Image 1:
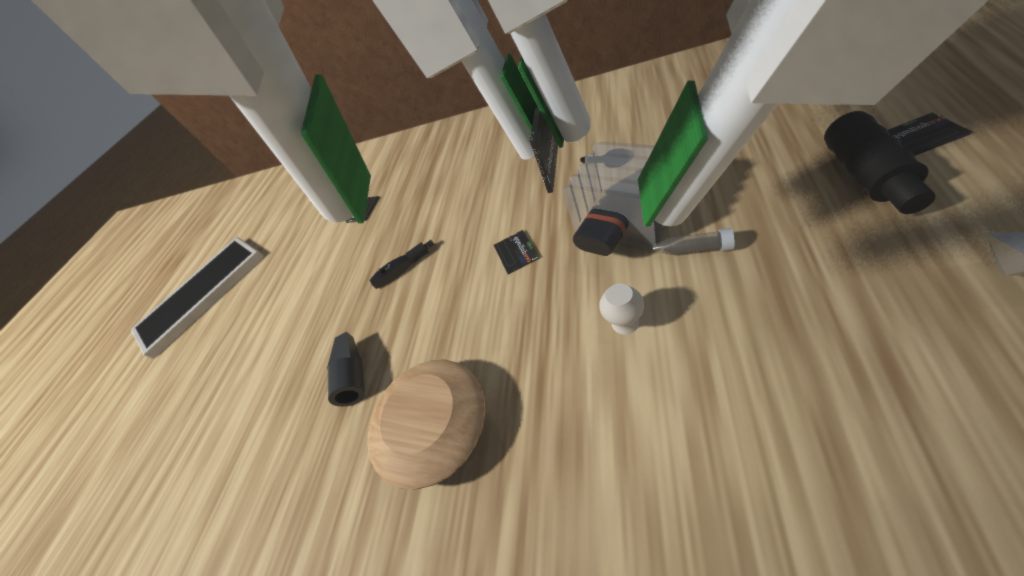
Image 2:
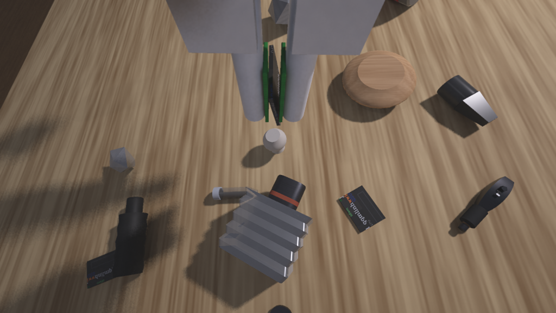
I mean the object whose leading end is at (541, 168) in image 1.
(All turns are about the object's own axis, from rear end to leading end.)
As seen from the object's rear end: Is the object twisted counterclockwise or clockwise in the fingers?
counterclockwise

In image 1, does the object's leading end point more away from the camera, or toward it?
toward

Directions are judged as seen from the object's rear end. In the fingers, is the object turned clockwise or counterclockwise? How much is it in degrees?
10° counterclockwise
